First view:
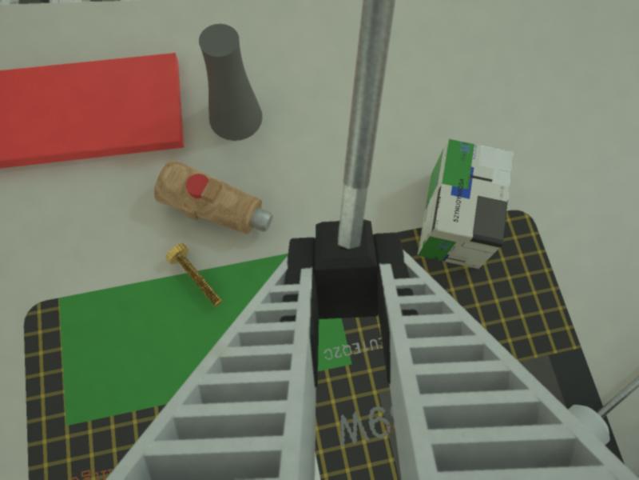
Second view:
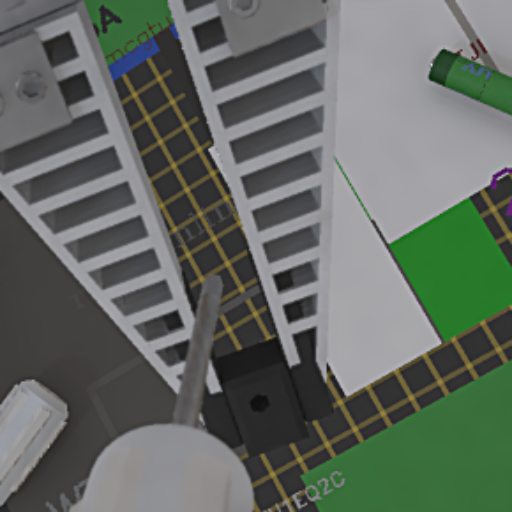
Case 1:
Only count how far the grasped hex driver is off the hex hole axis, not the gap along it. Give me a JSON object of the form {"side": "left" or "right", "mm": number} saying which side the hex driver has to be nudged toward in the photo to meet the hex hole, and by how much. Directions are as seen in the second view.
{"side": "right", "mm": 2.8}

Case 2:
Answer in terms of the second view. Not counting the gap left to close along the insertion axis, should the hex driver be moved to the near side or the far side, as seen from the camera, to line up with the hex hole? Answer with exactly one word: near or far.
far

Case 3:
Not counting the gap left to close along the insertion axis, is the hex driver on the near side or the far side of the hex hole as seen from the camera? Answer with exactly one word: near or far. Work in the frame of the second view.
near

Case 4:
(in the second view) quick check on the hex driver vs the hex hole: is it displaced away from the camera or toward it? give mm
toward the camera, 36.8 mm

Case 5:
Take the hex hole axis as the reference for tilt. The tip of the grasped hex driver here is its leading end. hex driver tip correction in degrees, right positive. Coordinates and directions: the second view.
-8
